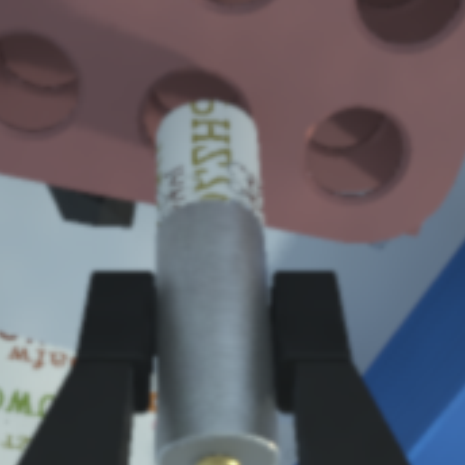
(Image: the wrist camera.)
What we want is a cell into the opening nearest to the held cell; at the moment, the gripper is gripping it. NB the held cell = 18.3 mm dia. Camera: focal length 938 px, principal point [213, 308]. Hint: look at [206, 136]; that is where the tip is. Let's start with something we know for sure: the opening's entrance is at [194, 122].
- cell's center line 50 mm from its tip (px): [214, 373]
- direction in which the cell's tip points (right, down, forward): [-0.03, -0.83, 0.56]
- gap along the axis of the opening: 4.7 mm
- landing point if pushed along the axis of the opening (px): [206, 126]
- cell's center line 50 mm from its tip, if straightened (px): [206, 287]
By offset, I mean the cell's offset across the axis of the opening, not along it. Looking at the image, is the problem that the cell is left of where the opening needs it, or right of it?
It's right of it.
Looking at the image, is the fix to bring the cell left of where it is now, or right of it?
The fix is to bring it left.
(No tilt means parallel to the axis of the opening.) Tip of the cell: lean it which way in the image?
Right
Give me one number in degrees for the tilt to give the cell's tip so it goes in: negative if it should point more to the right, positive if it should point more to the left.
-2°
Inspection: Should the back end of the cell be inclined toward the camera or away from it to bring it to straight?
The back end should be inclined 21° toward the camera.
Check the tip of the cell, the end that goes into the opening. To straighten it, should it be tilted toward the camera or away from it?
Away from it
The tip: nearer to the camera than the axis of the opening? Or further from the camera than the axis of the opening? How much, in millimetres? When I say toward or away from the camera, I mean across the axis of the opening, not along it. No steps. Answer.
further, 0.8 mm
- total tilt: 21°
